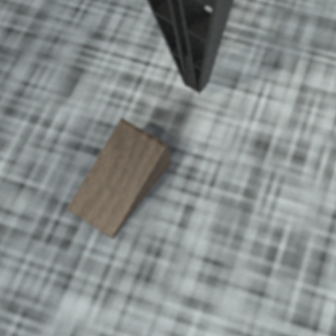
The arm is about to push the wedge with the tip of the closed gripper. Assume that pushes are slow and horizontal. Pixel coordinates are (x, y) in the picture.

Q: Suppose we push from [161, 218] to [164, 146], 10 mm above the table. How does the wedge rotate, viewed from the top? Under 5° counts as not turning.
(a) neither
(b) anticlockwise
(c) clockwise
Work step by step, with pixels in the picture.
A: In the picture, it goes mostly up.
The center of mass is at [126, 170].
The push's line passes right of the center of mass.
Pushing up, right of the center of mass, turns it counterclockwise.
Answer: b
